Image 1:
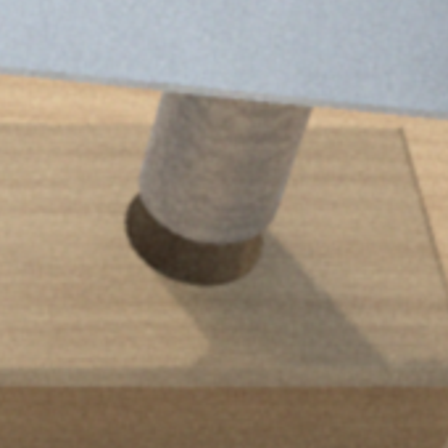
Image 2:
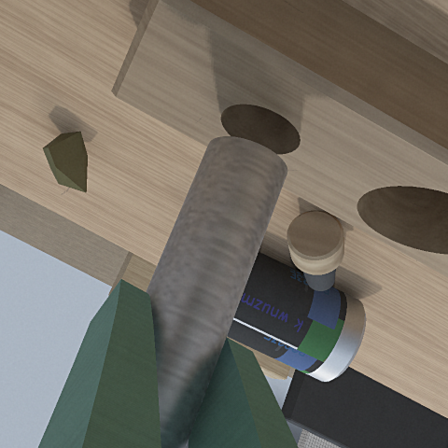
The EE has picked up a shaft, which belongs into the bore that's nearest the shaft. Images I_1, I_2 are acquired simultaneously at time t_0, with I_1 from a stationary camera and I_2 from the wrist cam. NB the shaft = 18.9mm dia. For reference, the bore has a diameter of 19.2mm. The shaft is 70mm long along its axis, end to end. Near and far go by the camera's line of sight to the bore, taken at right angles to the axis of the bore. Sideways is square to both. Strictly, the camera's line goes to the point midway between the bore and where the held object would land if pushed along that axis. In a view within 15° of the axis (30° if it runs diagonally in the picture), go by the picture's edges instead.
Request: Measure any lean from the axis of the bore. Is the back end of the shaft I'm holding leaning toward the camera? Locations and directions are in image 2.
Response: No.
